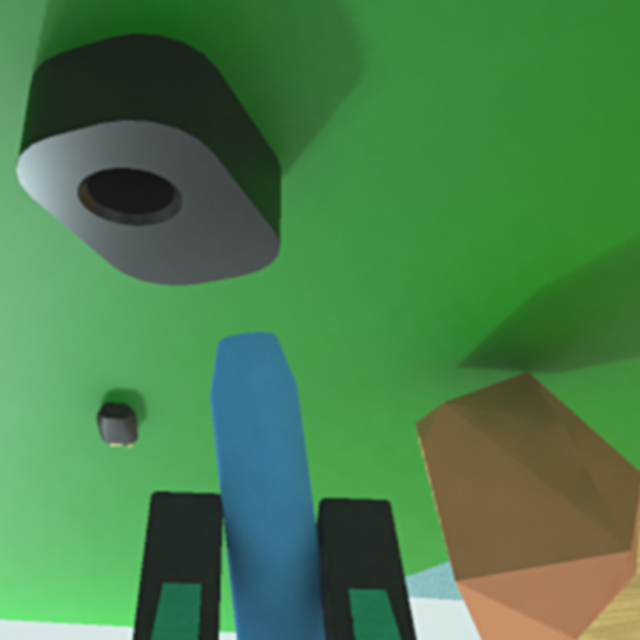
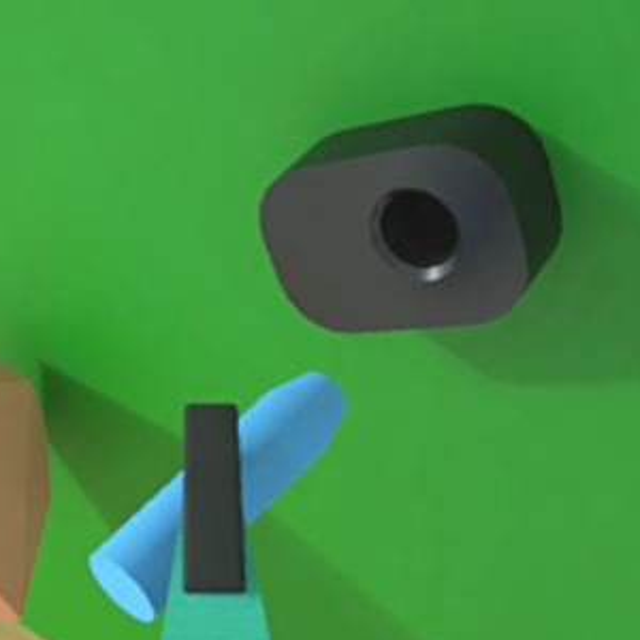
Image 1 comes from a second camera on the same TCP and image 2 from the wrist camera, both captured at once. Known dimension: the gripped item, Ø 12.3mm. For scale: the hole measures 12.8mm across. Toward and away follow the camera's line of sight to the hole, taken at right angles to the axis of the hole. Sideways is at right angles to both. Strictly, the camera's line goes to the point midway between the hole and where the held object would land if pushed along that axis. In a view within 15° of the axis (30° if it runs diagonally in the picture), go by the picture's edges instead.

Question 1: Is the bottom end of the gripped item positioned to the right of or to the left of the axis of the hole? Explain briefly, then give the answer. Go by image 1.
Tip at [247, 340], hole at [130, 198]
Gap along the axis ≈ 20.7 mm
Pushed straight in, it lands at [251, 214]
Its miss has a component of 121.7 px to the right
Scale that way ≈ 6.77 px/mm
Offset = 121.7 / 6.77 = 18.0 mm
So: Right

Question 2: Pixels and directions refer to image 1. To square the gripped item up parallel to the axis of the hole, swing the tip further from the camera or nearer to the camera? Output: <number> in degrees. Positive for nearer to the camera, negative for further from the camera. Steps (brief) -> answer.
If it were straight, the gripped item would be seen about 66° from end-on
It's seen about 76° from end-on
Its rear end leans 76 - 66 = 10° further from the camera, so its tip points nearer to the camera
So: -10

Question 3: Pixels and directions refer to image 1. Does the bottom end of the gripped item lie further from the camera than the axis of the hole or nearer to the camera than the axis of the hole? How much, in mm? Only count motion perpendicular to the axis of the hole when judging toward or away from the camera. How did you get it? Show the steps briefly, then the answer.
Image 1: tip at [247, 340], hole at [130, 198]
Image 2: tip at [324, 394], hole at [414, 234]
Let g be the gap along the axis, d the offset away from image 1's camera, and s the offset to the right in image 1
s ≈ 18.0 mm
In image 1 it looks 17.7 mm out along the axis: 0.84 g + 0.54 d - 0.04 s = 17.7
In image 2 it looks 6.2 mm across the axis (right is positive): -0.9 d + 0.44 s = 6.2
Solving: g = 20.7 mm, d = 1.9 mm
So: 1.9 mm further
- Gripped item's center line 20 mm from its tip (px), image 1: [264, 482]
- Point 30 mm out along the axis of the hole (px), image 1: [112, 389]
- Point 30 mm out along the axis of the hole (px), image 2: [321, 338]
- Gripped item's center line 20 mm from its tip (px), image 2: [240, 474]
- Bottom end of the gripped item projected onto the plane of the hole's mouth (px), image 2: [384, 324]

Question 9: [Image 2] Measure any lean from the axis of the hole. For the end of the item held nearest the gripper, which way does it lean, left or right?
left

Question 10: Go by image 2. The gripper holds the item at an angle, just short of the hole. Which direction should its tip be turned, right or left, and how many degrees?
Left, 5 degrees
